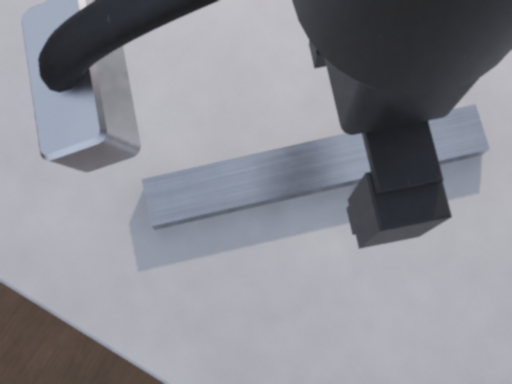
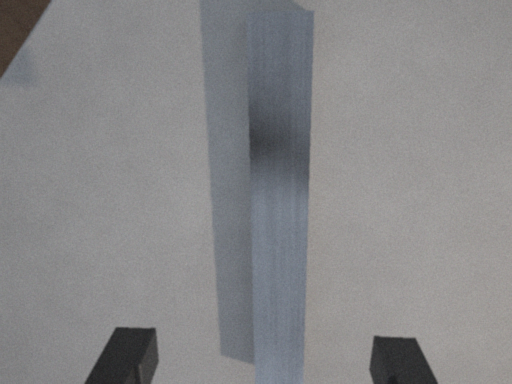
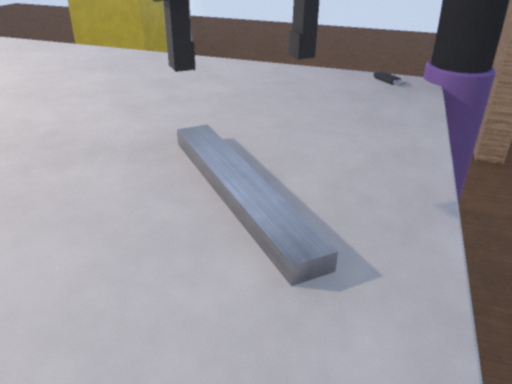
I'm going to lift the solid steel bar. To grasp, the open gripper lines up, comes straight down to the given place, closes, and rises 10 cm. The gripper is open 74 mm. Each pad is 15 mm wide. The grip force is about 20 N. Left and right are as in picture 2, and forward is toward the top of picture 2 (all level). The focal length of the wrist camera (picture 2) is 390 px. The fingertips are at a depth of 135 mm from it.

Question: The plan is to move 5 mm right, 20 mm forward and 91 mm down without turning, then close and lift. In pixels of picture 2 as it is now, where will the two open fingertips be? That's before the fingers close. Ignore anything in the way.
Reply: (209, 199) and (344, 202)

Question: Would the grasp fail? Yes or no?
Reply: No

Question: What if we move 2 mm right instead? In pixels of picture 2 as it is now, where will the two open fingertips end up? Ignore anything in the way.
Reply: (164, 344) and (378, 352)

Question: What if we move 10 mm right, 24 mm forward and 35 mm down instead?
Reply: (200, 238) and (381, 244)

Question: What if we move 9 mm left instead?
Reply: (131, 343) and (343, 351)
